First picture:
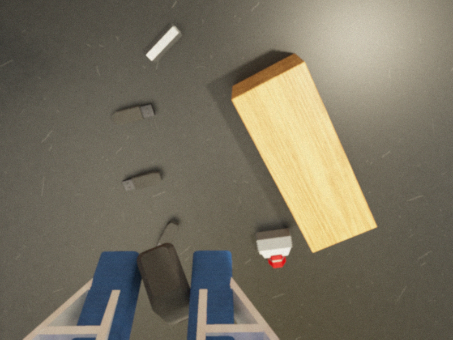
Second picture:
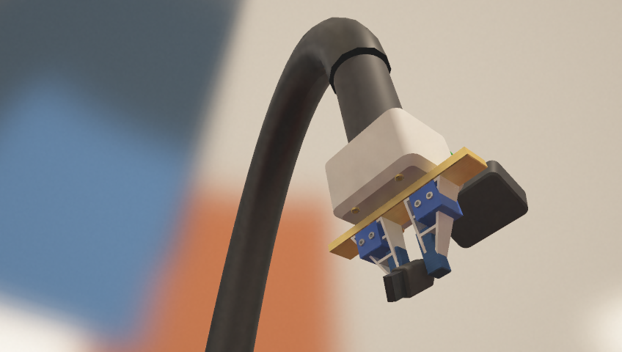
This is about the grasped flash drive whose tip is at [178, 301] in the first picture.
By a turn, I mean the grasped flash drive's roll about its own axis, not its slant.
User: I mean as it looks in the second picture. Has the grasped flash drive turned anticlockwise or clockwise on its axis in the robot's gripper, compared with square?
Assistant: Clockwise
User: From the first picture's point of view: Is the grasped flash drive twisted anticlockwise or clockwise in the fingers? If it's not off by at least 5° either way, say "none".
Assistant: Anticlockwise
